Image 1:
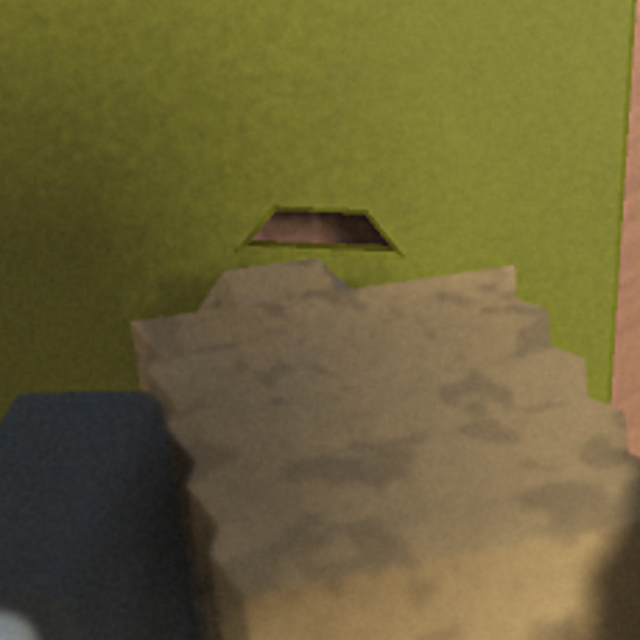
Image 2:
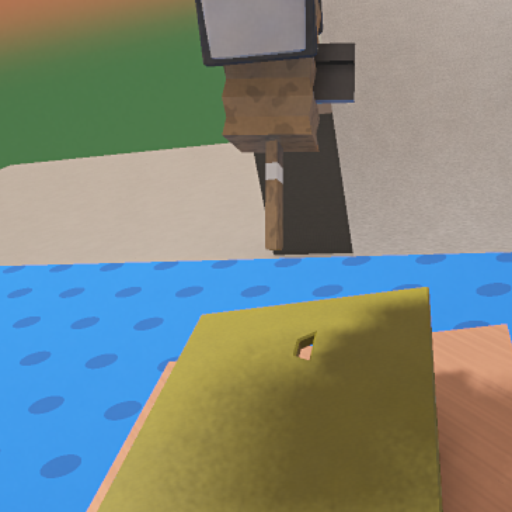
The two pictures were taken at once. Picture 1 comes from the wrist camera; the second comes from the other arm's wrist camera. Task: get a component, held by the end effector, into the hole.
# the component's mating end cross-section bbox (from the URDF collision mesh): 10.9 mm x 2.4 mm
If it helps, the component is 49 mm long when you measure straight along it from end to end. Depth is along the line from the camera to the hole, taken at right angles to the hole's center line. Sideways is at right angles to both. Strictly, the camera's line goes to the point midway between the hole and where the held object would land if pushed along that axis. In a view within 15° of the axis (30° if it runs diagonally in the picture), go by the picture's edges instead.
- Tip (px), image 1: x=271, y=279
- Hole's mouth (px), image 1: x=319, y=232
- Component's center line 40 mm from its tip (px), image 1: x=423, y=582
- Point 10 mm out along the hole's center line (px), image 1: x=304, y=266
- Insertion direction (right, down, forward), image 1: [0.02, -0.50, 0.86]
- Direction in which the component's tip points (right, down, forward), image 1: [-0.31, -0.60, 0.74]
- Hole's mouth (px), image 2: x=304, y=346
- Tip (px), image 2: x=273, y=249
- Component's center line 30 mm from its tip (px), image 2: x=274, y=87
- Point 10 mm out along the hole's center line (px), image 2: x=296, y=301
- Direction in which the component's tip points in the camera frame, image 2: [-0.01, 0.98, 0.18]
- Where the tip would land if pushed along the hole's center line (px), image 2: x=292, y=349
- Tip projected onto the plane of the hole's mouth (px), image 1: x=308, y=203
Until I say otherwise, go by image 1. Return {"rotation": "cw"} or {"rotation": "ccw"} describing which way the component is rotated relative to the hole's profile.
{"rotation": "ccw"}
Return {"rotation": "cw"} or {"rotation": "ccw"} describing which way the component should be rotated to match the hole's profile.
{"rotation": "cw"}
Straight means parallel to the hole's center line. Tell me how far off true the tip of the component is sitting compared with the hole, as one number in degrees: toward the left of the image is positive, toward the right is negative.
21°
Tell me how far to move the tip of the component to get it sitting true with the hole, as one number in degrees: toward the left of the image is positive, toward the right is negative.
-21°
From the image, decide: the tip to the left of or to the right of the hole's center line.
Left
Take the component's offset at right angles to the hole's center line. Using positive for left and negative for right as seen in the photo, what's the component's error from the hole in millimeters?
+1.8 mm
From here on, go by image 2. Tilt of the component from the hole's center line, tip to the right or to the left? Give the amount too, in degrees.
Left, 11 deg
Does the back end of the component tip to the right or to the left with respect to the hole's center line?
Right
